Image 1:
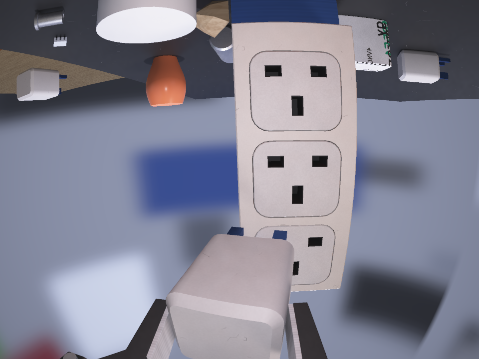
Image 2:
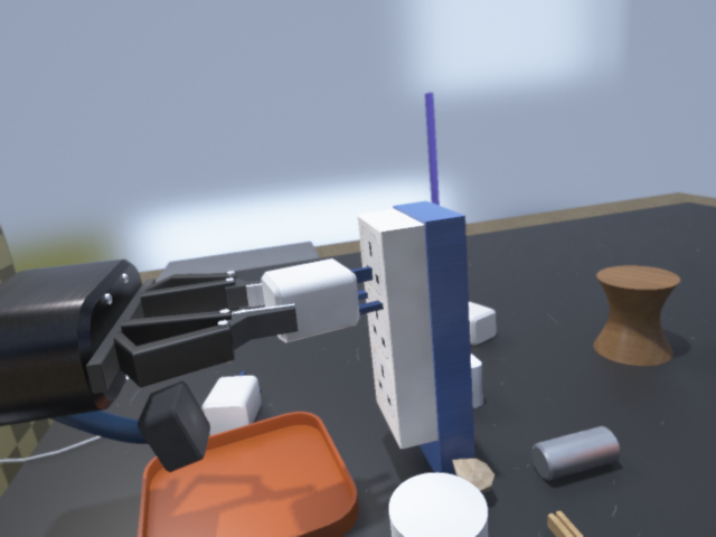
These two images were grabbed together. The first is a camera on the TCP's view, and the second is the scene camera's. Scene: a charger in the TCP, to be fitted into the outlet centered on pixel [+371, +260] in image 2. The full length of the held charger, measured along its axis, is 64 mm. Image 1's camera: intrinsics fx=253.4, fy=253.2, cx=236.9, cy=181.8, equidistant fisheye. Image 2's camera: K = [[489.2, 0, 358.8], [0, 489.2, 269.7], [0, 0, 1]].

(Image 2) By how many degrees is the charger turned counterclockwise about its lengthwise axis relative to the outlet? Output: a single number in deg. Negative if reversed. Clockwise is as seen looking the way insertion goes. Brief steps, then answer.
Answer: Across its leading end, its midline runs from (371, 266) to (373, 302)
Matched to the outlet, that would run from (371, 266) to (374, 302)
So it's rolled about 1° clockwise
Answer: -1
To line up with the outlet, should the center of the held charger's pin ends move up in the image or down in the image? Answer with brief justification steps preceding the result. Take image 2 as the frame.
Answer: Leading end at (372, 284), outlet at (371, 260)
Gap along the axis ≈ 5.4 mm
Pushed straight in, it lands at (381, 283)
Its miss has a component of 24.0 px down in the image
Scale that way ≈ 1.58 px/mm
Offset = 24.0 / 1.58 = 15.2 mm
Answer: Up
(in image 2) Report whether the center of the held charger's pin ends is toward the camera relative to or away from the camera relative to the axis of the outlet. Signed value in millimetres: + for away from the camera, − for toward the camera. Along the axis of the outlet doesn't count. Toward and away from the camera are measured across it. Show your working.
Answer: Image 2: leading end at (372, 284), outlet at (371, 260)
Image 1: leading end at (258, 248), outlet at (294, 257)
Let g be the gap along the axis, d the offset away from image 2's camera, and s the offset downward in image 2
s ≈ 15.1 mm
In image 2 it looks 1.8 mm out along the axis: 0.98 g + 0.22 d - 0.01 s = 1.8
In image 1 it looks -16.9 mm across the axis (right is positive): 1.0 d - 0.07 s = -16.9
Solving: g = 5.5 mm, d = -15.8 mm
Answer: -15.8
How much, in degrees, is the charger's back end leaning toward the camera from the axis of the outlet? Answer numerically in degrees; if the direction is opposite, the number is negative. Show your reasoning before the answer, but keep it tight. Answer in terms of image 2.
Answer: If it were straight, the charger would be seen about 78° from end-on
It's seen about 68° from end-on
Its back end leans 78 - 68 = 10° toward the camera, so its leading end points away from the camera
Answer: 10
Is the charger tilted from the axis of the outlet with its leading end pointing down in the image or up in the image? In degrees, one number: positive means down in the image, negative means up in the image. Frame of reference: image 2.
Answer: -2
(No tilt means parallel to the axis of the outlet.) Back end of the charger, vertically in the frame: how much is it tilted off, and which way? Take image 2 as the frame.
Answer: 2°, down
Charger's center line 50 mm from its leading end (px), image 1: (232, 315)
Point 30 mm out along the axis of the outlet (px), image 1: (301, 290)
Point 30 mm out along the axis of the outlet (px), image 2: (326, 267)
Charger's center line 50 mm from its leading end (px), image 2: (294, 302)
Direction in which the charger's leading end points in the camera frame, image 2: [0.91, -0.19, 0.36]
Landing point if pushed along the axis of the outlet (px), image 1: (259, 243)
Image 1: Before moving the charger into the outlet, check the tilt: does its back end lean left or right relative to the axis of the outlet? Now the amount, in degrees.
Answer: Left, 10°
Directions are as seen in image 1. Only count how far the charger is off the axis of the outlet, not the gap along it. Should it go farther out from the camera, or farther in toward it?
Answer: Farther out from the camera, 11.9 mm.
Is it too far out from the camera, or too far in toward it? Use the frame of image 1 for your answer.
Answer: Too far in toward the camera, 11.9 mm.
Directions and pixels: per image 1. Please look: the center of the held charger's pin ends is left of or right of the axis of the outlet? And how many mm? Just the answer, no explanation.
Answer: Left, 18.4 mm
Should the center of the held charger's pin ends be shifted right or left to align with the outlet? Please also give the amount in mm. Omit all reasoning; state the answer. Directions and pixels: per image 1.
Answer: Right, 18.4 mm
